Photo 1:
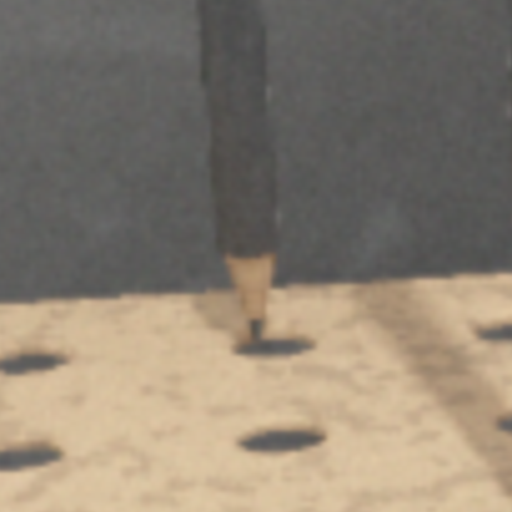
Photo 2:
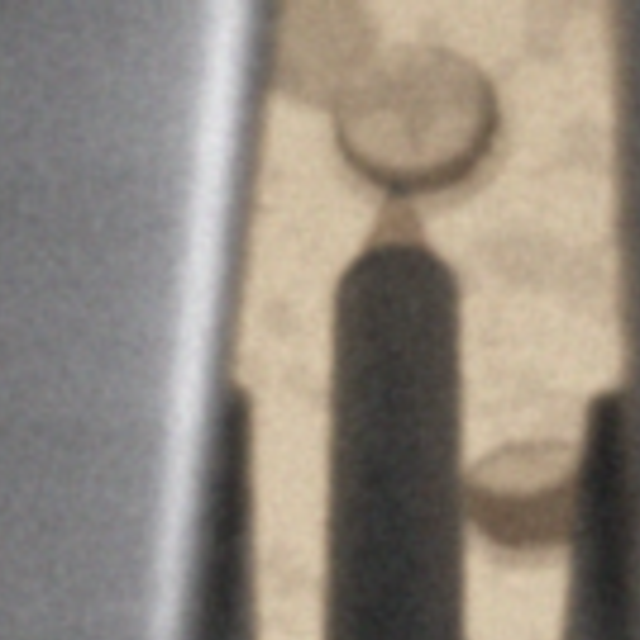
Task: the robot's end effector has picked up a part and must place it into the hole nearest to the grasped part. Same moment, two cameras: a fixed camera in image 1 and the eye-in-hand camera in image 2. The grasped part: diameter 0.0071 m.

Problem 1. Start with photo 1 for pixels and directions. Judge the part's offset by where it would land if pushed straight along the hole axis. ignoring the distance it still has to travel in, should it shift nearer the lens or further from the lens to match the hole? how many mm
further from the lens, 2 mm
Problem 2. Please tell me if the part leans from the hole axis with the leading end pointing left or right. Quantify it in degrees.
0.2° left
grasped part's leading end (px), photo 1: (257, 338)
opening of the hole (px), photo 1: (273, 340)
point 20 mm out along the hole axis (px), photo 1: (258, 165)
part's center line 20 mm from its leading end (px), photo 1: (242, 163)
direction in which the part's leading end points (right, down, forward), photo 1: [0.00, 0.87, 0.50]
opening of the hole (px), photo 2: (415, 129)
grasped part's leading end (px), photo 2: (397, 187)
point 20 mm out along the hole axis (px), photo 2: (413, 348)
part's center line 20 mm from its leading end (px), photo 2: (396, 410)
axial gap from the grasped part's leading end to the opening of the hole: 1 mm
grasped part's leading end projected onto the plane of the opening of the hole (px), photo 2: (397, 175)
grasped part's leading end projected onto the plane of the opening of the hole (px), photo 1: (258, 349)
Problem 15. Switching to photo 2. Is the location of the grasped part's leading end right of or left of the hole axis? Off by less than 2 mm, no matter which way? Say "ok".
ok
